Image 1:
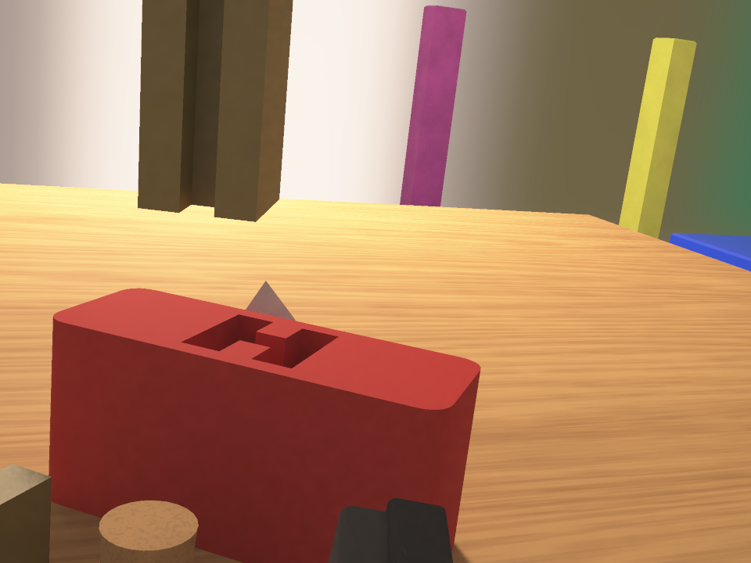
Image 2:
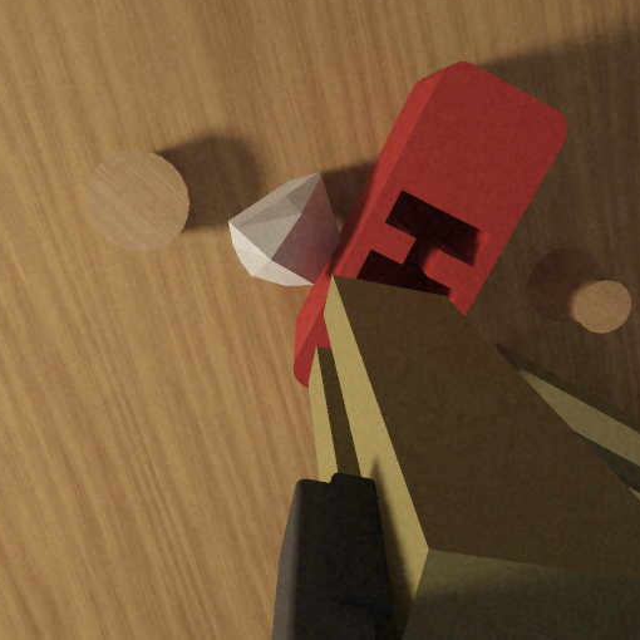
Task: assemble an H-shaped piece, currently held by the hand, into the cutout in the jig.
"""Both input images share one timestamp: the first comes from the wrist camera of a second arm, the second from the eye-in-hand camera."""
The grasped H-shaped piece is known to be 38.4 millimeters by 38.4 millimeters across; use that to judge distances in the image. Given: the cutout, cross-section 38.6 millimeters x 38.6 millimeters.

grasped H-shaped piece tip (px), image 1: (212, 203)
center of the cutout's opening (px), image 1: (263, 339)
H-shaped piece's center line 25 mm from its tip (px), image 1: (216, 129)
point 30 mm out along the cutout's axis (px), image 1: (270, 250)
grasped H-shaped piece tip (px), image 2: (376, 340)
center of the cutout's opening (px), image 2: (422, 258)
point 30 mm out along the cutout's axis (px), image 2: (437, 273)
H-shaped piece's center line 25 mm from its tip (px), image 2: (388, 367)
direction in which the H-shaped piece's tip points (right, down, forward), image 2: [-0.06, -0.27, 0.96]
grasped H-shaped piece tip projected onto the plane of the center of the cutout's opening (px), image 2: (365, 309)
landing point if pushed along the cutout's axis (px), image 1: (204, 315)
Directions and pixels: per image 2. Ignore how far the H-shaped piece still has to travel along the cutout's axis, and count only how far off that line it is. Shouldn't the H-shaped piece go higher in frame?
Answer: Yes
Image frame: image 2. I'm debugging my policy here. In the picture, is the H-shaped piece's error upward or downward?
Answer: Downward
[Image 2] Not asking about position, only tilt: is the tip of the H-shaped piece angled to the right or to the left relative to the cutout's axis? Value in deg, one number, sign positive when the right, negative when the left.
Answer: -2.3
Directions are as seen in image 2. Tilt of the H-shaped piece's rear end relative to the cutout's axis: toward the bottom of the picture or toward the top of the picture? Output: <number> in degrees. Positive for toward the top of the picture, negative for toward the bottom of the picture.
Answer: -1.2
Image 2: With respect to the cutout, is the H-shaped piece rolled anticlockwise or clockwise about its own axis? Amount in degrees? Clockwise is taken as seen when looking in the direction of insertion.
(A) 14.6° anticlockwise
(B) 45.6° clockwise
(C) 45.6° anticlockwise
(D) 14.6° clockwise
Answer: A
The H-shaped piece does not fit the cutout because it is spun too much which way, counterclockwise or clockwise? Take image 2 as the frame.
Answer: counterclockwise
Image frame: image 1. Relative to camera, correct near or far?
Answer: Near
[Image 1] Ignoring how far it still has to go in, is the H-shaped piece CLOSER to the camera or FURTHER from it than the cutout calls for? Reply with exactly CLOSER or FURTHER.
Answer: FURTHER
